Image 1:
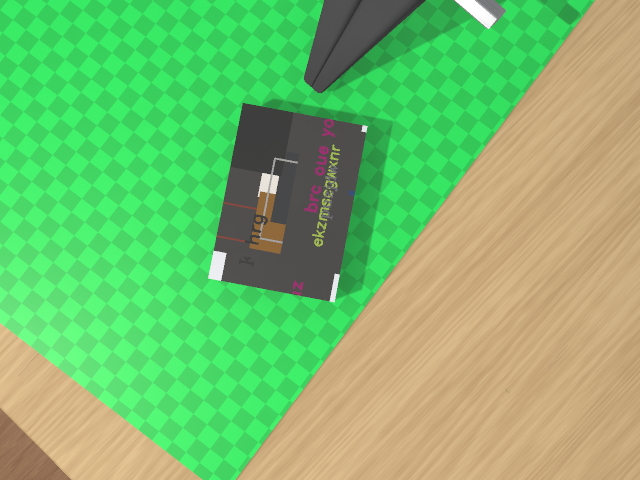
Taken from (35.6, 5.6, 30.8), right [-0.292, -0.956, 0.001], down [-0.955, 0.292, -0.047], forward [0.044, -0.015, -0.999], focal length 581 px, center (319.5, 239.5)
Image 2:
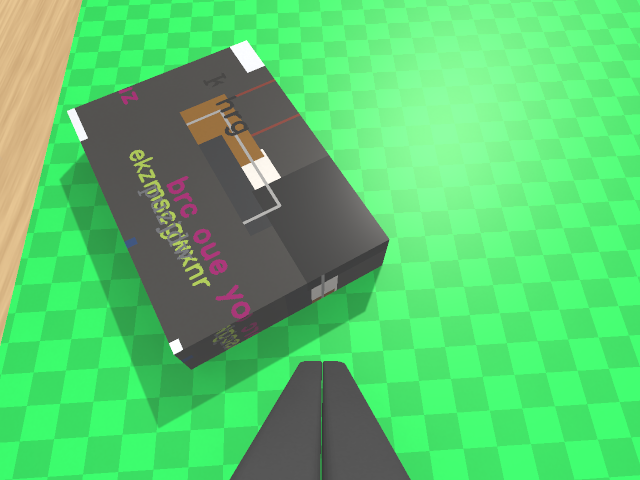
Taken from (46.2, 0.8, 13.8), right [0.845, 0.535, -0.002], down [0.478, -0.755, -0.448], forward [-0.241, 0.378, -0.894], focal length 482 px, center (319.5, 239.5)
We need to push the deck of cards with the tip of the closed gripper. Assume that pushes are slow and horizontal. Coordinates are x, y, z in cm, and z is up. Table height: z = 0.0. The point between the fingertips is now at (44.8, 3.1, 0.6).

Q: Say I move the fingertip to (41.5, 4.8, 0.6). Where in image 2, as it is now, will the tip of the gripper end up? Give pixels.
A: (258, 258)

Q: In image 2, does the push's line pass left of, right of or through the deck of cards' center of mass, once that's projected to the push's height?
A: Through it

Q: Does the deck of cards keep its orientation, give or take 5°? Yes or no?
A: Yes
